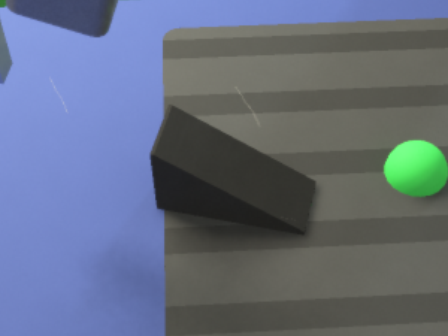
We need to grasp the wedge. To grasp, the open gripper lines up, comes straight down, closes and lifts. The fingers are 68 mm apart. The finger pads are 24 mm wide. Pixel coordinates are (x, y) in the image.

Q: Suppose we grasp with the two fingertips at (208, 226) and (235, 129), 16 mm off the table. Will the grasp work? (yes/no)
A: yes
